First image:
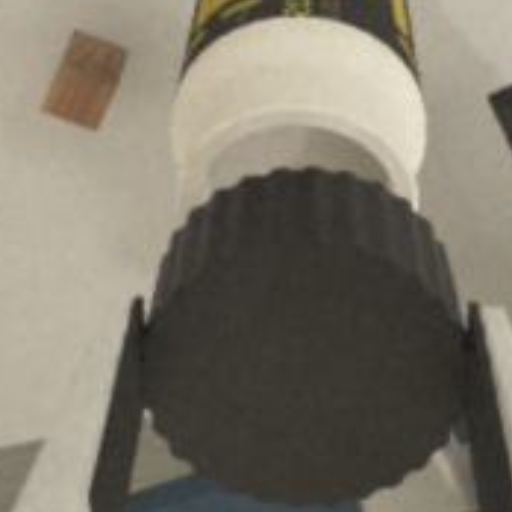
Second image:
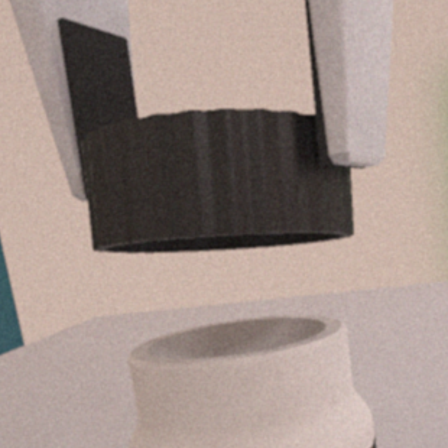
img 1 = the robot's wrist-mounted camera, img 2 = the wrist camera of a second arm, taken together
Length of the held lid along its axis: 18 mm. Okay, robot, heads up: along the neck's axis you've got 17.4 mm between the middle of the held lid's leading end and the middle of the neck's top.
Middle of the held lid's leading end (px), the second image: x=226, y=243
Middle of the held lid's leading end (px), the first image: x=305, y=294
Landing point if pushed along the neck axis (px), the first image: x=306, y=215
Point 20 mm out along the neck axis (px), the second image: x=221, y=229
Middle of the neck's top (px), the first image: x=296, y=205
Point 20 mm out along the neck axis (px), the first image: x=293, y=297
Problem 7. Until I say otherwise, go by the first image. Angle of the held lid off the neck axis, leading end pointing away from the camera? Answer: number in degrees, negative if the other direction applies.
+7
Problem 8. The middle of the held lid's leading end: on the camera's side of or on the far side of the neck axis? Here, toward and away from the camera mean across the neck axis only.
Far side
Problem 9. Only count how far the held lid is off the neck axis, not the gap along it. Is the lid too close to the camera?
No.
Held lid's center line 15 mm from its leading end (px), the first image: x=304, y=367
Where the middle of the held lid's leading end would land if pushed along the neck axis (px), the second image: x=239, y=338
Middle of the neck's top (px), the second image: x=237, y=336
